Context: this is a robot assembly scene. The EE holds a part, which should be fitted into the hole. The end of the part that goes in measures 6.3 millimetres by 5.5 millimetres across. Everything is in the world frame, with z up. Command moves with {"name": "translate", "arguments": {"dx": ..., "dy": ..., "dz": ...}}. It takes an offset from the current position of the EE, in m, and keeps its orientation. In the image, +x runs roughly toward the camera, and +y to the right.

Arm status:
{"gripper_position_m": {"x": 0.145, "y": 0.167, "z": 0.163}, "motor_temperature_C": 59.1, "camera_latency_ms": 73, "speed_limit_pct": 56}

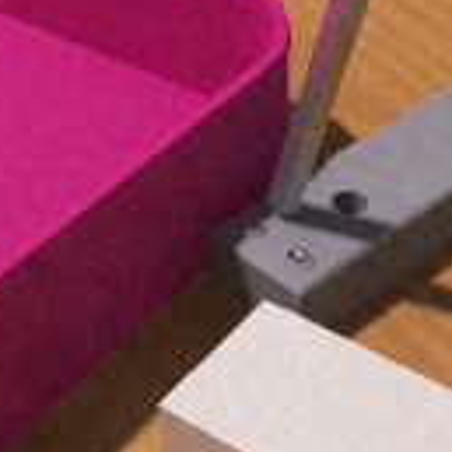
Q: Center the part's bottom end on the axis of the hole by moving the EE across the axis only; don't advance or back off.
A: {"name": "translate", "arguments": {"dx": -0.003, "dy": 0.011, "dz": 0.000}}

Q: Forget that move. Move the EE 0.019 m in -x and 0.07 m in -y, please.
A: {"name": "translate", "arguments": {"dx": -0.019, "dy": -0.070, "dz": 0.000}}

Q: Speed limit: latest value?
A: 56%
